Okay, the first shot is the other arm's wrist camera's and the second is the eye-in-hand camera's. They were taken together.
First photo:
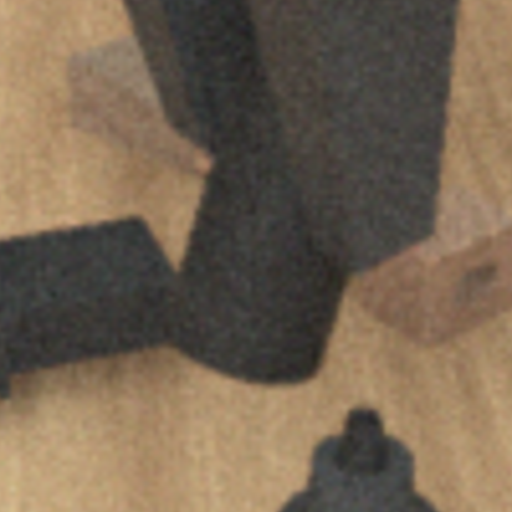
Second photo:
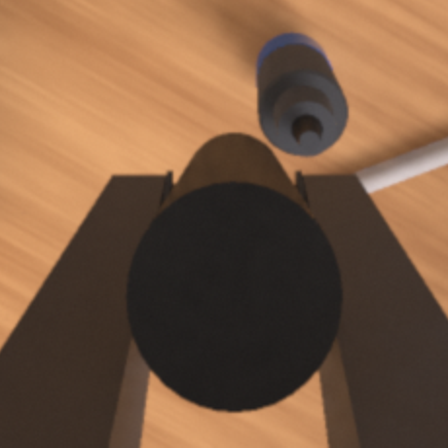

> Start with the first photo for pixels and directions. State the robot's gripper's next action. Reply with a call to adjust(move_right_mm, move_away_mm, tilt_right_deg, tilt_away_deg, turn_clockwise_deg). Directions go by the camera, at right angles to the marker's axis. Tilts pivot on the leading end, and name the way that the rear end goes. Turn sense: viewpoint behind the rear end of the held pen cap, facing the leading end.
adjust(12.0, -6.5, -15, -9, 0)
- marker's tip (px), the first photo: (364,416)
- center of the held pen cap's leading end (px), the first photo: (241,346)
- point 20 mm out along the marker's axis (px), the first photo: (371,237)
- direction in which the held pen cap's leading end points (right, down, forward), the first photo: [-0.27, 0.88, 0.38]
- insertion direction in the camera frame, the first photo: [-0.01, 0.85, 0.52]
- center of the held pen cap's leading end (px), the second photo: (234,183)
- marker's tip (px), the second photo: (309,141)
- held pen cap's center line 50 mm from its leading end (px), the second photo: (234,280)
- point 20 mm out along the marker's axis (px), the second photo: (323,200)
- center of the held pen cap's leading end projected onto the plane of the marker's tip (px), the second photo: (234,174)
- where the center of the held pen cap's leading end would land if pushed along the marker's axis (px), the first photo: (241,374)
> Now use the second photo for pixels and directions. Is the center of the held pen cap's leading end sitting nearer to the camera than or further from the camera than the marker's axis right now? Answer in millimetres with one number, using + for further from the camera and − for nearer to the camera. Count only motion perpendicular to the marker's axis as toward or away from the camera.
4.9
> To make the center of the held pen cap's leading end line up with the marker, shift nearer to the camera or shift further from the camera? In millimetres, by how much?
nearer, 4.9 mm
